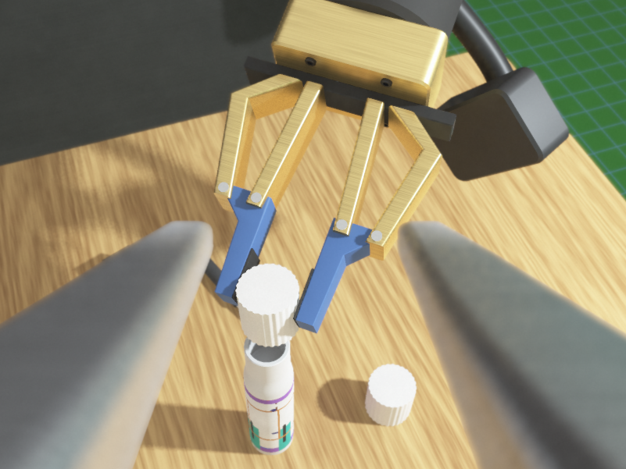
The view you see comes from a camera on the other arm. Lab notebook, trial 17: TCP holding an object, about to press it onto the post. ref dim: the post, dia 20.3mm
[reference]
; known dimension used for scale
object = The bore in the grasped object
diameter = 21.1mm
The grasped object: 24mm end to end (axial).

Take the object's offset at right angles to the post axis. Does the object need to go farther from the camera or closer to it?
Closer to the camera, by 4 mm.
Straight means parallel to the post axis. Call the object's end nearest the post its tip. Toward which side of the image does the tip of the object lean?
Right
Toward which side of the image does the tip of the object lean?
Right
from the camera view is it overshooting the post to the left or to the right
to the right
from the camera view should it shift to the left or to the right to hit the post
to the left
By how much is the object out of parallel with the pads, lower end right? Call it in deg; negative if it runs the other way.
4
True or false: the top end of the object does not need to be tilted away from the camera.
True
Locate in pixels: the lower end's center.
[270, 321]
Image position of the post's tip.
[267, 345]
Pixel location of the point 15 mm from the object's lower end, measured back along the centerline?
[268, 301]
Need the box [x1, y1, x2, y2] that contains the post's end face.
[244, 326, 289, 365]
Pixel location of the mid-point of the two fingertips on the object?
[266, 313]
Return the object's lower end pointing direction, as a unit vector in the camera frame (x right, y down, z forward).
[0.02, 0.63, 0.78]
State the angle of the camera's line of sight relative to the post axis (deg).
29
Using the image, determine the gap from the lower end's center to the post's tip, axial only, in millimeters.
14
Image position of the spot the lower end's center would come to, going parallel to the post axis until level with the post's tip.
[271, 337]
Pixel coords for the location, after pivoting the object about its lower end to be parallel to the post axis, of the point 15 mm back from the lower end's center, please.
[270, 302]
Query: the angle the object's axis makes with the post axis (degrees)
3
